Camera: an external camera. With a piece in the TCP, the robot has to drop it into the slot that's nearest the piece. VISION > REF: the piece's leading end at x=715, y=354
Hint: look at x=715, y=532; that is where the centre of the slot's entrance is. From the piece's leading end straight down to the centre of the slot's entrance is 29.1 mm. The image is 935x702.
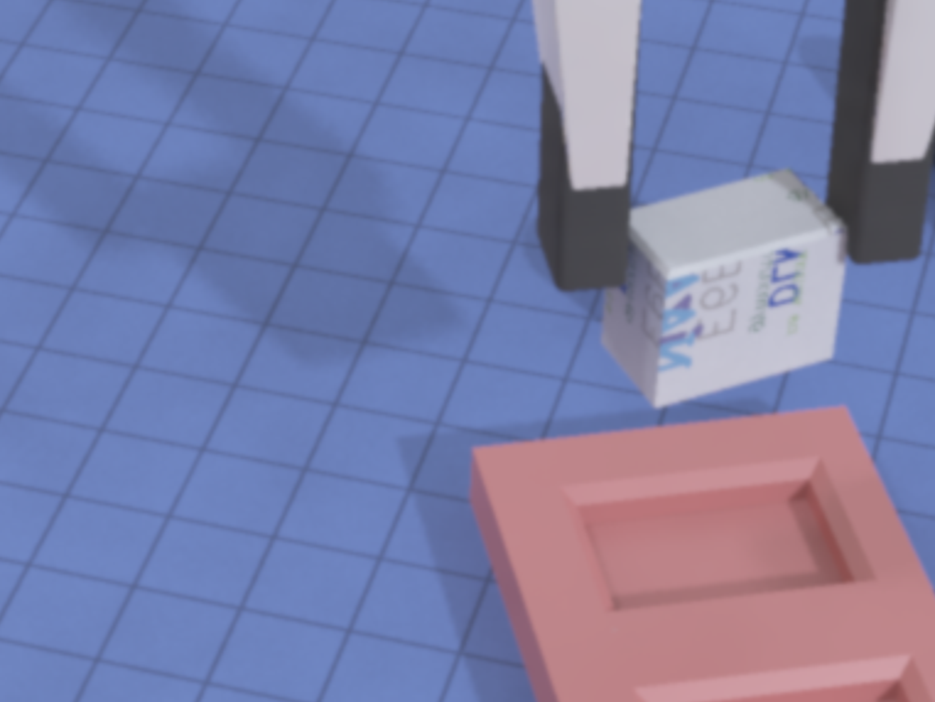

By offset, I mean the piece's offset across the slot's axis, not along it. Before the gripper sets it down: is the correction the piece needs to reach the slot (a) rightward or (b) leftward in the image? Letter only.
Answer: a

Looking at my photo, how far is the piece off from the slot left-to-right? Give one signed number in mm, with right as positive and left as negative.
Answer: -2.6 mm

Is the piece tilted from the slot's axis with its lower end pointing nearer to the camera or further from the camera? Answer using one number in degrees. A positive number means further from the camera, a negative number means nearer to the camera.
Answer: 0
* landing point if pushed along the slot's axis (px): x=696, y=527

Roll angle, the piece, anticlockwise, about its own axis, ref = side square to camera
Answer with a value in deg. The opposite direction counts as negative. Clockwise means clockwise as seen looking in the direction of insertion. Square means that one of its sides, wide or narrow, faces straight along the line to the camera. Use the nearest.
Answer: 33
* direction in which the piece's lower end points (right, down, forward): [0.01, 0.73, 0.68]
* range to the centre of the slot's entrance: 44.8 cm
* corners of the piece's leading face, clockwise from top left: x=608, y=349, x=772, y=304, x=822, y=360, x=656, y=407

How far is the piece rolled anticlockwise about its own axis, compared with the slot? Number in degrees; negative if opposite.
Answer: 14

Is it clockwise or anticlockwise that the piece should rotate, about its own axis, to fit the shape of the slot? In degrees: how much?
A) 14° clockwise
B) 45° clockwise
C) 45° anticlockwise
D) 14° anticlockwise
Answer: A

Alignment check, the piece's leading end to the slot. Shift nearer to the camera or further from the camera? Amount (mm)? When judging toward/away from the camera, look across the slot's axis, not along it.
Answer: 0.6 mm nearer
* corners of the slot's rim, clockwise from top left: x=577, y=494, x=810, y=467, x=857, y=571, x=616, y=600

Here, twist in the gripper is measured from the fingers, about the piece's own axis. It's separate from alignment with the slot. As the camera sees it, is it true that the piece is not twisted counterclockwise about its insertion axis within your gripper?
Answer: No
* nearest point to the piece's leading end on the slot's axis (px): x=736, y=360
